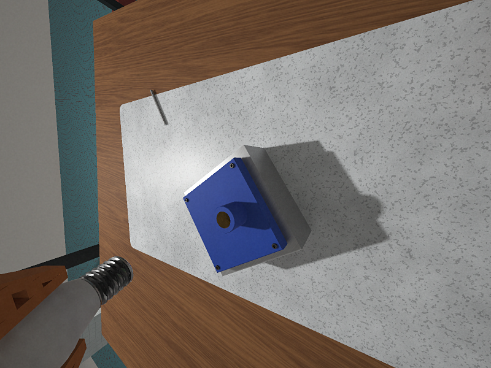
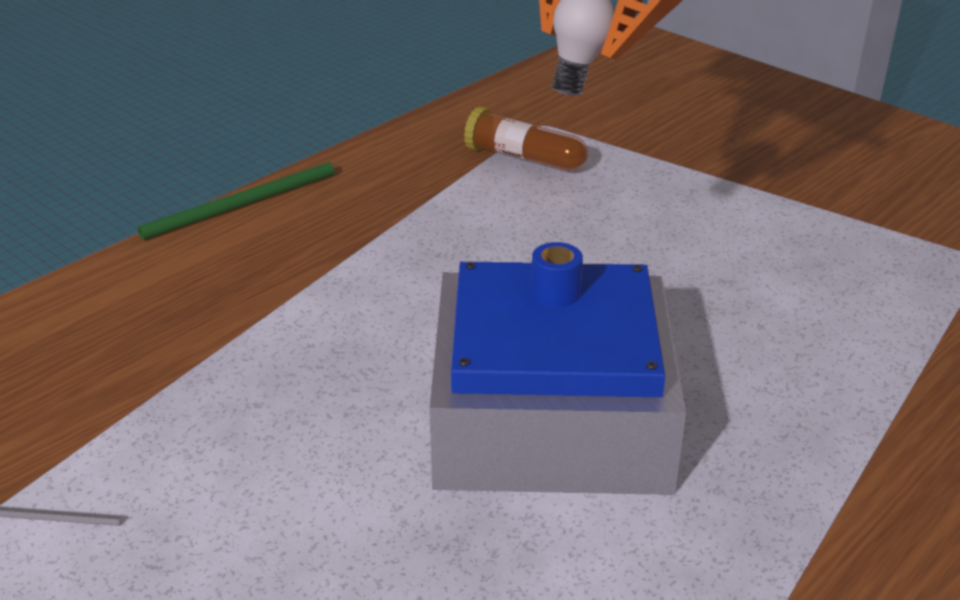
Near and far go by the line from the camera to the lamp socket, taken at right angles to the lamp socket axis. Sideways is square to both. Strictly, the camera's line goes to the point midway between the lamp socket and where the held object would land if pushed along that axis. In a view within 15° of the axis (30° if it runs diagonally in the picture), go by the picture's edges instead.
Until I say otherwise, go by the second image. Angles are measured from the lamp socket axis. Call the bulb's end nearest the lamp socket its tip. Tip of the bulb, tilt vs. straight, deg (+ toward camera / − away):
9°

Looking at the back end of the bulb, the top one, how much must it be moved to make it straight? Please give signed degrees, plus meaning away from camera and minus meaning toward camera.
-9°

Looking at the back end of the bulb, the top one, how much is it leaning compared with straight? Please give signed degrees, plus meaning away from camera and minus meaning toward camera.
+9°

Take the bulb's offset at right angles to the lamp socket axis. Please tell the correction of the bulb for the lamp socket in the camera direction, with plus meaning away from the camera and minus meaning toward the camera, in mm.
-5.3 mm

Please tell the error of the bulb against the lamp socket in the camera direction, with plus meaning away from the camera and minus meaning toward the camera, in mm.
+5.3 mm

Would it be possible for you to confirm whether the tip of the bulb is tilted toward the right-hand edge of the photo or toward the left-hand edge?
It is tilted toward the left-hand edge.

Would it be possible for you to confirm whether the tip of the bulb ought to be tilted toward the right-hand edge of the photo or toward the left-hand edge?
It ought to be tilted toward the right-hand edge.

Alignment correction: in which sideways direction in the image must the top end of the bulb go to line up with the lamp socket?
Left
